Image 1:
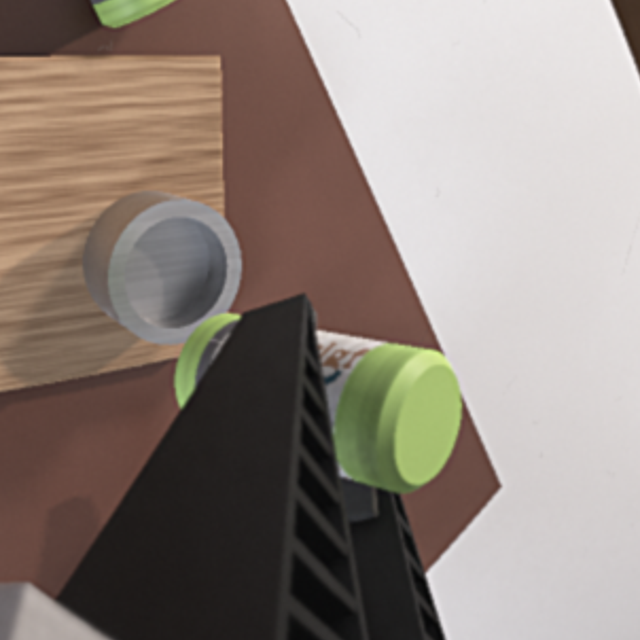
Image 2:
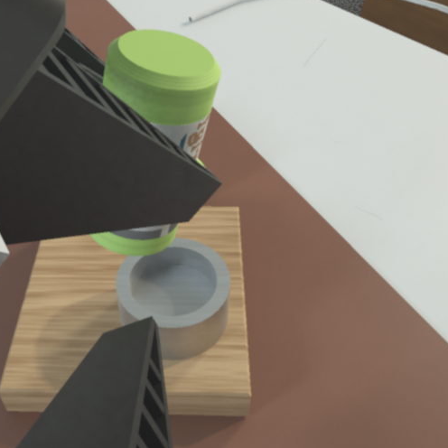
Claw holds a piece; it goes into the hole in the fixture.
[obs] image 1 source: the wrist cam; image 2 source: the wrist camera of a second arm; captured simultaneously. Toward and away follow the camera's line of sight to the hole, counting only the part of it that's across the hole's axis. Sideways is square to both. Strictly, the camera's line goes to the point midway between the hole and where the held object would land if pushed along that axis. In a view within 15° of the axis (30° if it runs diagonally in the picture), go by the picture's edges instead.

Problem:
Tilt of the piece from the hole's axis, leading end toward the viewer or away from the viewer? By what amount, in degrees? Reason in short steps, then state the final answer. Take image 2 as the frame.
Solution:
If it were straight, the piece would be seen about 45° from end-on
It's seen about 47° from end-on
Its back end leans 47 - 45 = 2° away from the viewer, so its leading end points toward the viewer
Answer: Toward, 2°

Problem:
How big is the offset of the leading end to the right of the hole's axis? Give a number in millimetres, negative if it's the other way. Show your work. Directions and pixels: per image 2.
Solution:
Leading end at (129,227), hole at (172,279)
Gap along the axis ≈ 36.0 mm
Pushed straight in, it lands at (139,308)
Its miss has a component of 36.1 px to the left
Scale that way ≈ 3.13 px/mm
Offset = 36.1 / 3.13 = 11.5 mm
Answer: -11.5

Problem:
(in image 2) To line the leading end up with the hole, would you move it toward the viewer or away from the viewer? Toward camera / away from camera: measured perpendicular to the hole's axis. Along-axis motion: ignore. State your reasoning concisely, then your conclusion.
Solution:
Image 2: leading end at (129,227), hole at (172,279)
Image 1: leading end at (215,370), hole at (177,273)
Let g be the gap along the axis, d the offset away from image 2's camera, and s the offset to the right in image 2
s ≈ -11.5 mm
In image 2 it looks 14.3 mm out along the axis: 0.63 g + 0.78 d + 0.04 s = 14.3
In image 1 it looks 15.4 mm out along the axis: 0.49 g - 0.54 d + 0.68 s = 15.4
Solving: g = 36.1 mm, d = -10.2 mm
Answer: Away

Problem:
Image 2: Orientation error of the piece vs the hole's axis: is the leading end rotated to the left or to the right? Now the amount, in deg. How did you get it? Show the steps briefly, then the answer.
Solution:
Leading end at (129,227)
50 mm back along its center line: (165,58)
If it were straight, that would be at (110,60)
The difference has a component of 55.0 px to the right
At about 4.74 px/mm, that's 55.0 / 4.74 = 11.6 mm
Its back end leans asin(11.6 / 50) = 13° that way, so its leading end points to the left
Answer: Left, 13°
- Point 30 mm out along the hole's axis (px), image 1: (239,302)
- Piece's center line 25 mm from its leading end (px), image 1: (306,395)
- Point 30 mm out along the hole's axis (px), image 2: (170,214)
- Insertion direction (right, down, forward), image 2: [0.03, 0.72, 0.69]
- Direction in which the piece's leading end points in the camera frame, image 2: [-0.20, 0.75, 0.63]
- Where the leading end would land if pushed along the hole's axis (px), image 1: (143,324)

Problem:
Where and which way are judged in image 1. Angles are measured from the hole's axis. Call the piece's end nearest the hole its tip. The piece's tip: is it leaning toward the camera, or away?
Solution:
toward
